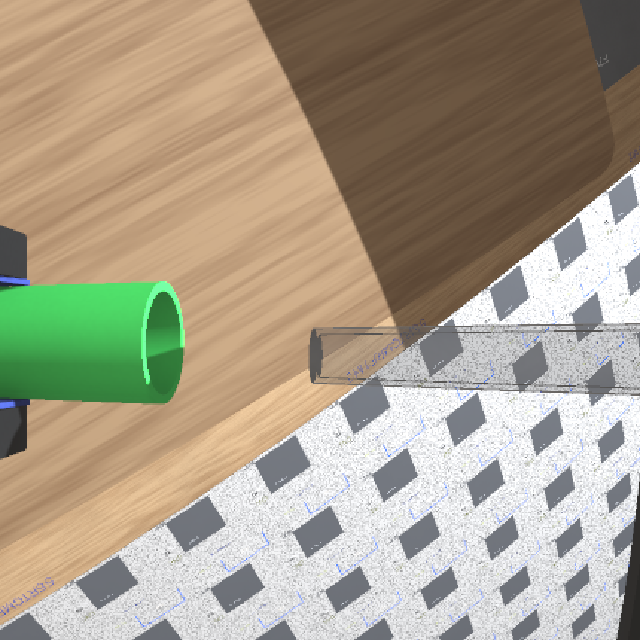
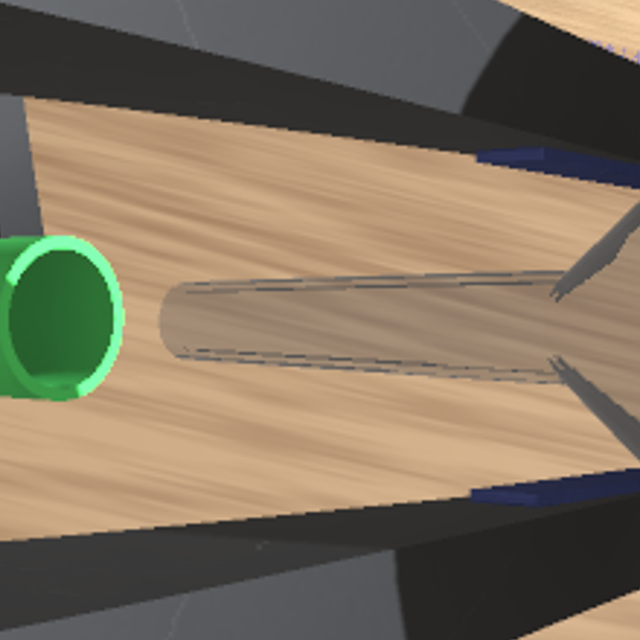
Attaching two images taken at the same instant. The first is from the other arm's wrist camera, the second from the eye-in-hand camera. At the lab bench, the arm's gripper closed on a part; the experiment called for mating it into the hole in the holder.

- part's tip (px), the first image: (313, 355)
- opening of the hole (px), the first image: (164, 342)
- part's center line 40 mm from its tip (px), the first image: (616, 359)
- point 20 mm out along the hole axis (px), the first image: (306, 343)
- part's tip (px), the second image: (186, 320)
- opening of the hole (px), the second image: (62, 318)
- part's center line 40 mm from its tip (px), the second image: (531, 326)
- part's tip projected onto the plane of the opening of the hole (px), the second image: (50, 318)
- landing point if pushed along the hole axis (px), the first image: (162, 354)
